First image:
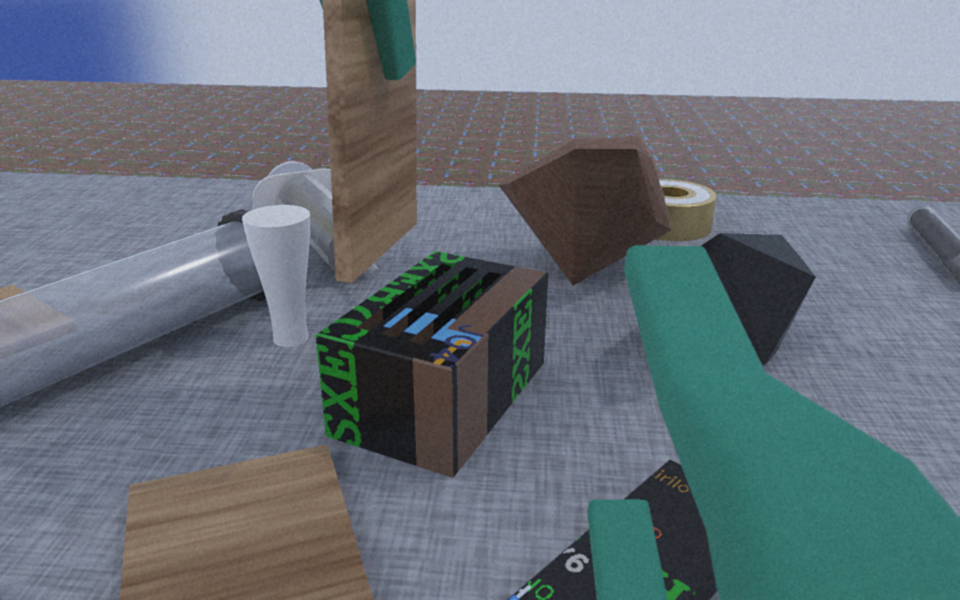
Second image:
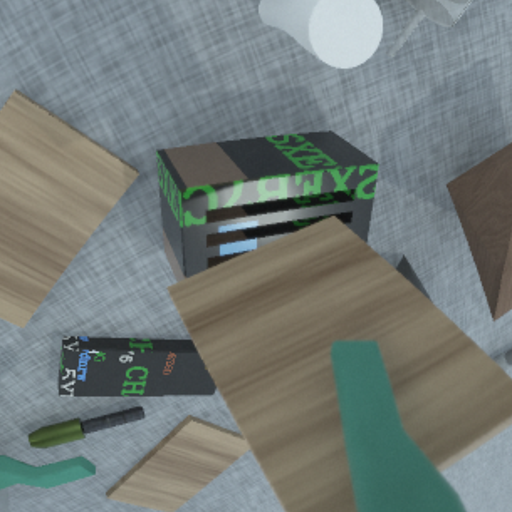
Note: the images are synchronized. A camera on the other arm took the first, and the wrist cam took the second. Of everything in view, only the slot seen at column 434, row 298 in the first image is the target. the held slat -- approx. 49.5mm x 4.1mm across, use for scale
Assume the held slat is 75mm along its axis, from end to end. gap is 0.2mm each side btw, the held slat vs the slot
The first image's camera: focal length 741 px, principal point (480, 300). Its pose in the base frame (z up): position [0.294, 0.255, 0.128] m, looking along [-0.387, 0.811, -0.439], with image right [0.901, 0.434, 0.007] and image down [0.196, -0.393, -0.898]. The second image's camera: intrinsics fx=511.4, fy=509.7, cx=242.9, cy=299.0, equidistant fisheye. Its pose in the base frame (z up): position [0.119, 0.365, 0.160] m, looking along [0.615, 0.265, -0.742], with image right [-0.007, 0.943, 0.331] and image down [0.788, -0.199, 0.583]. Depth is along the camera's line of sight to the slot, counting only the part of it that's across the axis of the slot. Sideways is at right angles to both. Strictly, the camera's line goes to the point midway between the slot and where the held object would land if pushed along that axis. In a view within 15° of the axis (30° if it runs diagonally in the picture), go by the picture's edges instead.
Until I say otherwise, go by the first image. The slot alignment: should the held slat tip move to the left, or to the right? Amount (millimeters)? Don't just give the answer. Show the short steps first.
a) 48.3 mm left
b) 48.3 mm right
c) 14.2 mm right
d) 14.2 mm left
Tip at (380, 249), slot at (434, 298)
Gap along the axis ≈ 20.6 mm
Pushed straight in, it lands at (384, 319)
Its miss has a component of 50.5 px to the left
Scale that way ≈ 3.55 px/mm
Offset = 50.5 / 3.55 = 14.2 mm
Final answer: c
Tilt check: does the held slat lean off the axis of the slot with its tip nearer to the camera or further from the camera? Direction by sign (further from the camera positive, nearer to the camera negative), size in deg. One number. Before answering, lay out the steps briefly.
Tip at (380, 249)
30 mm back along its center line: (378, 134)
If it were straight, that would be at (374, 136)
The difference has a component of 1.7 px further from the camera
At about 0.98 px/mm, that's 1.7 / 0.98 = 1.7 mm
Its rear end leans asin(1.7 / 30) = 3° that way, so its tip points nearer to the camera
Final answer: -3
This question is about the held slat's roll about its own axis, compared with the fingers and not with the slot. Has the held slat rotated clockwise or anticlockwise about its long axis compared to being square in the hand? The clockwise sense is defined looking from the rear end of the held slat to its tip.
anticlockwise
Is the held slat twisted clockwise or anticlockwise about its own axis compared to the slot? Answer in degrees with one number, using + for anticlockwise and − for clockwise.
+13
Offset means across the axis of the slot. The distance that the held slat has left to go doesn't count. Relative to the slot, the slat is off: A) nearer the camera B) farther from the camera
A
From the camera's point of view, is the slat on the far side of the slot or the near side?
The near side
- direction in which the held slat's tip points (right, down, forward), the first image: [-0.03, 0.92, 0.38]
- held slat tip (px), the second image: (254, 255)
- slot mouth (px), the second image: (283, 227)
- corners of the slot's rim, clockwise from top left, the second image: (206, 234), (353, 211), (351, 222), (206, 247)
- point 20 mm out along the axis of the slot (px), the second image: (310, 261)
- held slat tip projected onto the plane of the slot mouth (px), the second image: (230, 219)
